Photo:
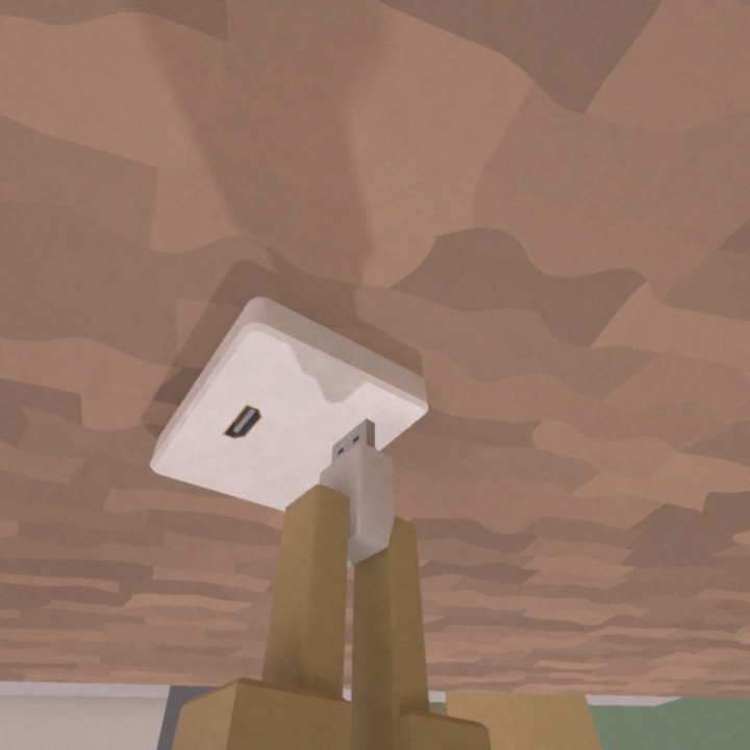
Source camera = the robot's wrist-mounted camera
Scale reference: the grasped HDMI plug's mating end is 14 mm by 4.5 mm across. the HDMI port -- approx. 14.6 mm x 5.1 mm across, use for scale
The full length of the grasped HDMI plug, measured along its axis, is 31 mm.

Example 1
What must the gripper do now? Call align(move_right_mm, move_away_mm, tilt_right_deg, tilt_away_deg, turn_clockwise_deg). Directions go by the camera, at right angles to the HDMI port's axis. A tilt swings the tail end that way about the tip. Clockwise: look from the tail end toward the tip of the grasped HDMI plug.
align(-29.3, 8.7, 2, 1, -3)
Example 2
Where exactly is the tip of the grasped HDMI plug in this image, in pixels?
(356, 435)
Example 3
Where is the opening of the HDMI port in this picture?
(243, 423)
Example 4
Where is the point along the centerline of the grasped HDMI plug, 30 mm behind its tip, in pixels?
(353, 548)
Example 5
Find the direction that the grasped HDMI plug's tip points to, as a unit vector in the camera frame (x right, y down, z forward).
[0.00, -0.70, 0.71]
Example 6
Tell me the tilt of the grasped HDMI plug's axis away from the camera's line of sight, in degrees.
51.4 degrees
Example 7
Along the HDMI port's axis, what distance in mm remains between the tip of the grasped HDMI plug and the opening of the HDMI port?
8.2 mm
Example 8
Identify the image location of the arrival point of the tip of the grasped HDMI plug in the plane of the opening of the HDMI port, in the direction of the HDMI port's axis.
(355, 410)
